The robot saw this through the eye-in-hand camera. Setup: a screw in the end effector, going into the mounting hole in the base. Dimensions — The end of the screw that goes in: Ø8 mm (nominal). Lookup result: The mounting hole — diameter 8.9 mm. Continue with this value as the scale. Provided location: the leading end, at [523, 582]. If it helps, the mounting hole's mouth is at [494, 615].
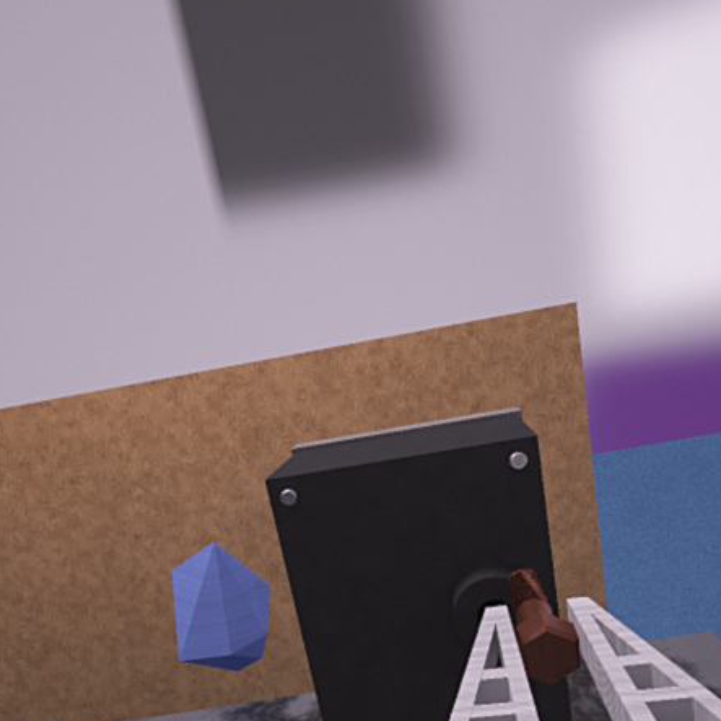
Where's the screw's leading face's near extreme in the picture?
[520, 569]

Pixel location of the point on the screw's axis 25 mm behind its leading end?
[543, 644]

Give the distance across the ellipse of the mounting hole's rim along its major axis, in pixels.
35 px

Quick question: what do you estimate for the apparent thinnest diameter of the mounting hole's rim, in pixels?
31 px

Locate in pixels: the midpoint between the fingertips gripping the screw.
[537, 615]

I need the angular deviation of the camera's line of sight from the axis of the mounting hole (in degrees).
27°

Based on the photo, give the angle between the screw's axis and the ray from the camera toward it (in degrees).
31°

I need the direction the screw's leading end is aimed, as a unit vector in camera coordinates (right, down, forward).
[0.04, -0.36, 0.93]

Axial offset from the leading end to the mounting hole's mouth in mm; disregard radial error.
7.2 mm

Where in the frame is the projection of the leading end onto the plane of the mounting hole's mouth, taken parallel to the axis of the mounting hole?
[519, 571]

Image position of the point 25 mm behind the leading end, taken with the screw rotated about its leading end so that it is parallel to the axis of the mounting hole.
[541, 632]

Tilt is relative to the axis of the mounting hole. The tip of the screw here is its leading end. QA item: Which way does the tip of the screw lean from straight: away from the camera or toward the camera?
The tip leans 6° toward the camera.

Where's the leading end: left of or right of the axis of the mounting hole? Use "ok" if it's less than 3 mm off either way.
Right

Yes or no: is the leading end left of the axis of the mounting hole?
No

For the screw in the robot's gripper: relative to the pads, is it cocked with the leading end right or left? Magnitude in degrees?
0°

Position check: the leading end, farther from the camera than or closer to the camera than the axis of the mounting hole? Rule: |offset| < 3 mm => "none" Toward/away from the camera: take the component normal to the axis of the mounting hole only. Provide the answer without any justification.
Closer

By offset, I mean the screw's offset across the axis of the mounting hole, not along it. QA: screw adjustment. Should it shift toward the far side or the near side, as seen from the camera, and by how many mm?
Far side, 10.2 mm
